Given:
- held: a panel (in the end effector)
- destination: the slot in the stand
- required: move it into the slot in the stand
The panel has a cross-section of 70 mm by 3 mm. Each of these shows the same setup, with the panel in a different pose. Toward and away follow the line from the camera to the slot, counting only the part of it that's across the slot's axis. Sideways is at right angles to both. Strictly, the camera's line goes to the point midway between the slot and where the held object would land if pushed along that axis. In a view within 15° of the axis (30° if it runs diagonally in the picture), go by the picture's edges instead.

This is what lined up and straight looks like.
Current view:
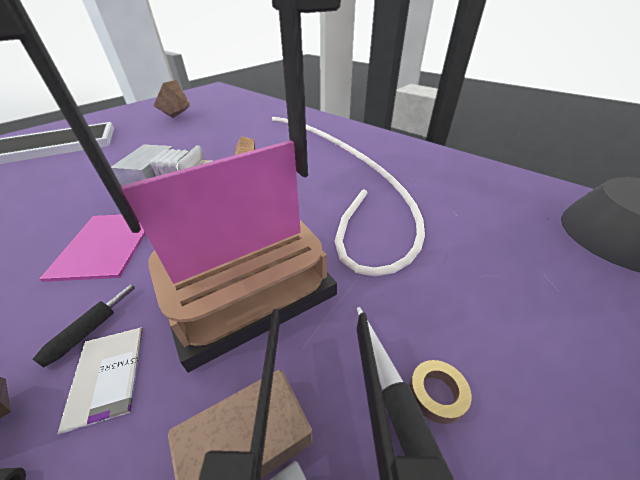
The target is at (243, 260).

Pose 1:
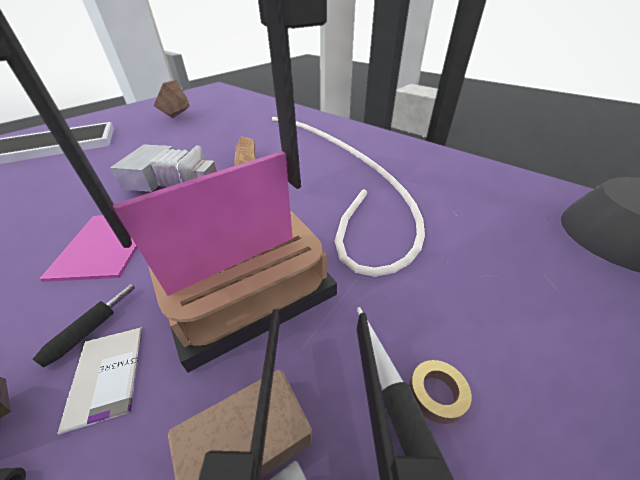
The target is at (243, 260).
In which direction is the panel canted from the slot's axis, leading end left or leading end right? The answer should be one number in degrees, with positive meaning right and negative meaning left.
0
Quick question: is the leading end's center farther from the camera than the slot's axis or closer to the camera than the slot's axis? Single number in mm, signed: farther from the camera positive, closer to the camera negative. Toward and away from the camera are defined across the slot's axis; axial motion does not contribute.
-1
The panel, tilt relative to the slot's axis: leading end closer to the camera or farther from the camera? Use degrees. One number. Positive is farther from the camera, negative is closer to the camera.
3
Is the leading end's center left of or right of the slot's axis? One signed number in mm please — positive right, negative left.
-5
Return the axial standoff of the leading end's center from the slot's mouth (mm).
0 mm

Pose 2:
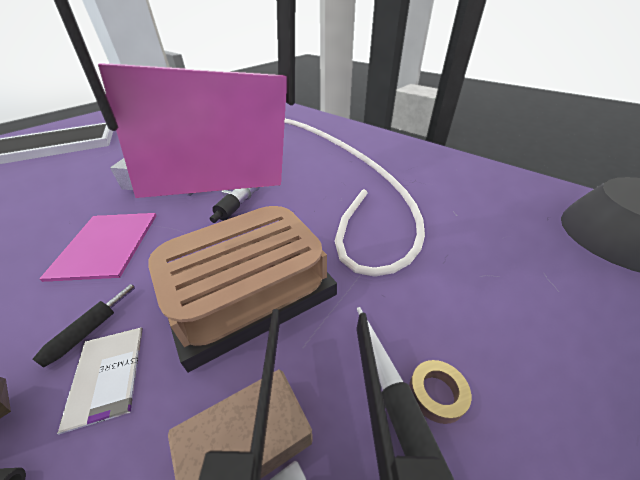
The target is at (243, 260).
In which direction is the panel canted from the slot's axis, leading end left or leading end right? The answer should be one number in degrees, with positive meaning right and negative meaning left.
-10
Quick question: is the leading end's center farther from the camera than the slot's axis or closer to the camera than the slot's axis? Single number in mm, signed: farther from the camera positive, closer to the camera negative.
21
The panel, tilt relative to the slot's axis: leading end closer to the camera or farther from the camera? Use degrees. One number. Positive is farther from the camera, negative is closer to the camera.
-2
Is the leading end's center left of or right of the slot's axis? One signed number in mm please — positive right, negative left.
-4
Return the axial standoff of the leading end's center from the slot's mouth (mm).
33 mm

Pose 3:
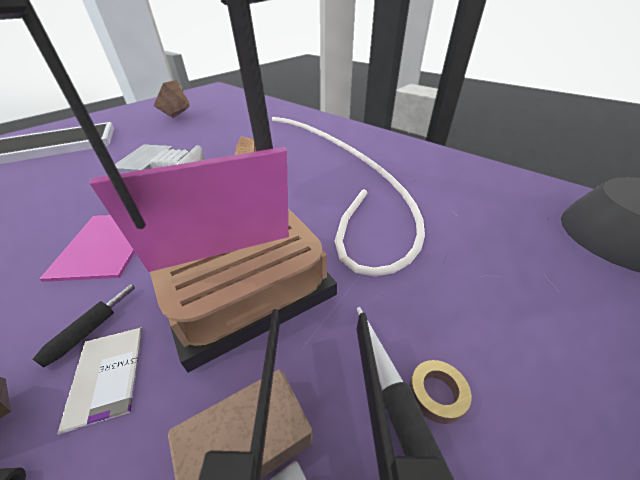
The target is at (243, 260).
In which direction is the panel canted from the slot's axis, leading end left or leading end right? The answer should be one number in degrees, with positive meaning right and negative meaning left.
-1
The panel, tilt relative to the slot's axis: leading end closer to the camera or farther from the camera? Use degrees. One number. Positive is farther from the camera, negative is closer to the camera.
9
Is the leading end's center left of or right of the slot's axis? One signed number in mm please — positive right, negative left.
-9
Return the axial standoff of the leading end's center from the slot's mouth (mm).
9 mm

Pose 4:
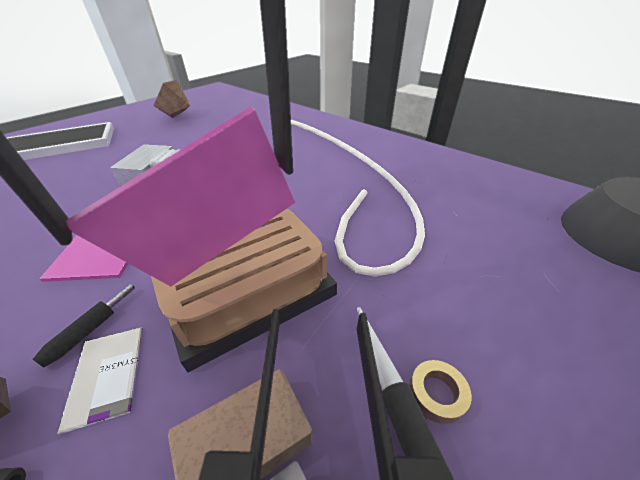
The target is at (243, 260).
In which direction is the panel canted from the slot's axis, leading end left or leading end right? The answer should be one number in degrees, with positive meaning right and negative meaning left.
16
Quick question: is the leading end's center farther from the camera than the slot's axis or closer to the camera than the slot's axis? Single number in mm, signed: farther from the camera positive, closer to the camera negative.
-5
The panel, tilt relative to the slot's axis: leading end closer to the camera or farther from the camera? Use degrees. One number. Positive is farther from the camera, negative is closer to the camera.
14
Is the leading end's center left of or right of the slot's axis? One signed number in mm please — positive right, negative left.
-2
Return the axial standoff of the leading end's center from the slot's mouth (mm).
19 mm

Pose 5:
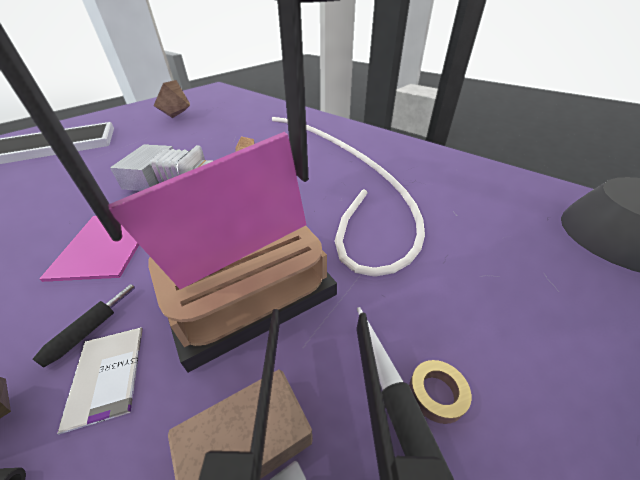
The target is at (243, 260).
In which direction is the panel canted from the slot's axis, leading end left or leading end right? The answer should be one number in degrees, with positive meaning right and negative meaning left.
8
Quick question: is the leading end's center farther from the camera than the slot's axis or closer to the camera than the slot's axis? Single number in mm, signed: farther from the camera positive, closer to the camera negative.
-4
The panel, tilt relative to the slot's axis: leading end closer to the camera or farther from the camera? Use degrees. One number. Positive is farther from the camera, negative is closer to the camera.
5
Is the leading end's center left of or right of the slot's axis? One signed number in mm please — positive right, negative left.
2
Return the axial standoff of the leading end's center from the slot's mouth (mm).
8 mm

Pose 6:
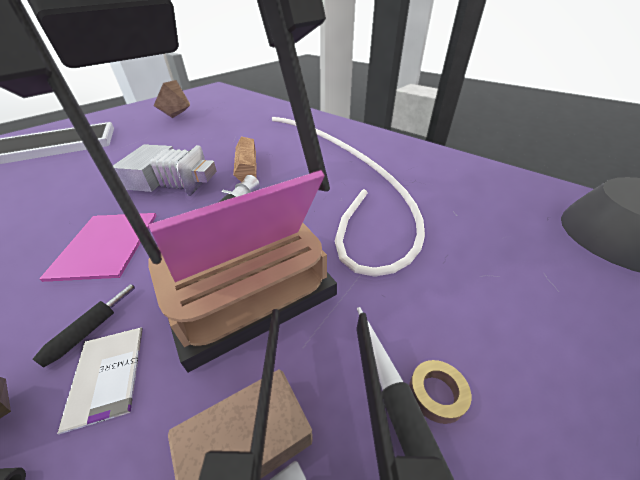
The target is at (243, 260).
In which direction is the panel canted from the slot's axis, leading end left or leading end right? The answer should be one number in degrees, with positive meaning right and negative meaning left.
-9
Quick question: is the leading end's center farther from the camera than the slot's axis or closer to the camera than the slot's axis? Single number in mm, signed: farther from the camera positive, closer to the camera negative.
3
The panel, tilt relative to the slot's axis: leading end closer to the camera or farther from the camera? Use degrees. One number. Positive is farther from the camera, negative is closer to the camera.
26
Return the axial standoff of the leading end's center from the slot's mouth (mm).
3 mm

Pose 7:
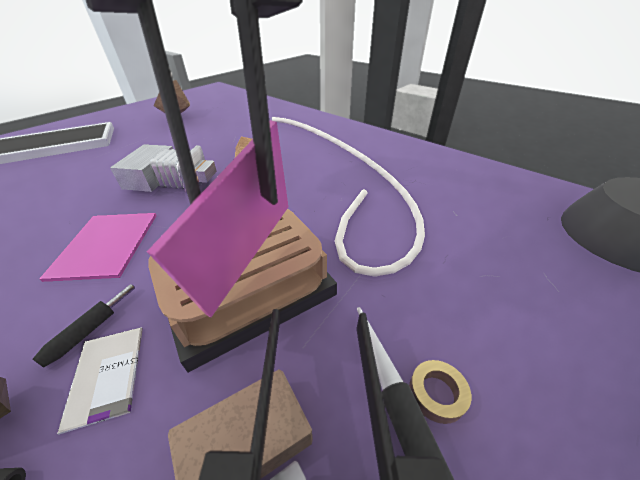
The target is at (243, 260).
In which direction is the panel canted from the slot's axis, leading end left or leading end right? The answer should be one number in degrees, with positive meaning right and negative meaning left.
4
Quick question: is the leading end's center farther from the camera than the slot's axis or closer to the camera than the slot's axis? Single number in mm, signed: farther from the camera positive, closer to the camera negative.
-8
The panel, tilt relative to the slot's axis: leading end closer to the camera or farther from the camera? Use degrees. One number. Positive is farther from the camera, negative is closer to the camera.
14
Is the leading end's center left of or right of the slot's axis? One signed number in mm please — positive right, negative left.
5
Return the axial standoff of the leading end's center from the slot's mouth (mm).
10 mm
